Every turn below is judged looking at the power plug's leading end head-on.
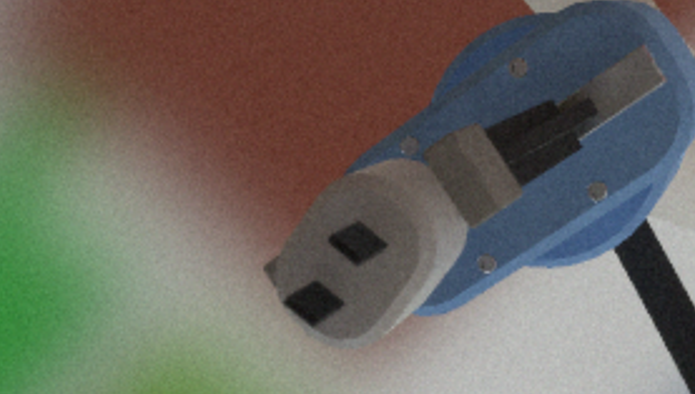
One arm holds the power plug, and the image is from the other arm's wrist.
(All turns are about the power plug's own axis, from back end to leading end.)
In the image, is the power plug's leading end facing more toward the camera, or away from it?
Toward
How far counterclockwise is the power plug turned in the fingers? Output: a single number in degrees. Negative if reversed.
18
